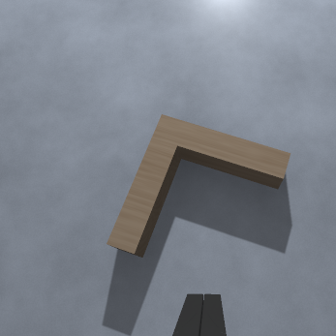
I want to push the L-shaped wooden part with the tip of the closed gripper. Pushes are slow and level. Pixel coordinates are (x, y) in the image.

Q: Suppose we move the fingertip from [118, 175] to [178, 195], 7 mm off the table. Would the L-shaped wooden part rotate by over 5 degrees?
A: Yes
